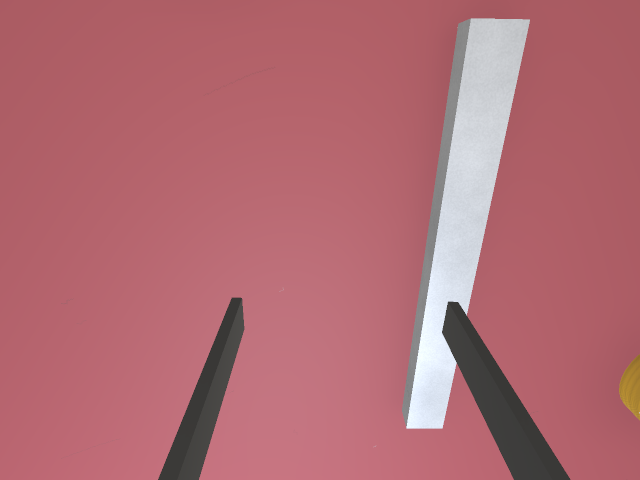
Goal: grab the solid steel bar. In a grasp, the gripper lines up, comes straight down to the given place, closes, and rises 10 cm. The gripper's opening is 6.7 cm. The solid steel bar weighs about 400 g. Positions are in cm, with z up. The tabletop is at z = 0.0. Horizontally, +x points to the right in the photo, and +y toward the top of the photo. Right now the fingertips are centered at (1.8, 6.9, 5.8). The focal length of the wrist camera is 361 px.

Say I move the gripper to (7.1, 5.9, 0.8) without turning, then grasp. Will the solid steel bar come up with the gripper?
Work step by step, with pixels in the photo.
Open fingertips: (379, 268) and (520, 271)
Their height above the table: 0.8 cm
Way in: clear.
The fingers overlap it by 0.5 cm from their tips.
Width at the pads: 2.0 cm
Once gripped, the pads press on it head-on.
Weight: about 400 g
Center of mass: (448, 267), 0.1 cm horizontally from the middle of where it's gripped
The pads can hold that.
Answer: Yes

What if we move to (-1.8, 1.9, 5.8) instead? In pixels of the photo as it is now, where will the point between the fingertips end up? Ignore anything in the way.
(248, 421)

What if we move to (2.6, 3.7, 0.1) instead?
(351, 302)

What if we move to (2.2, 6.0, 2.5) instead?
(348, 286)
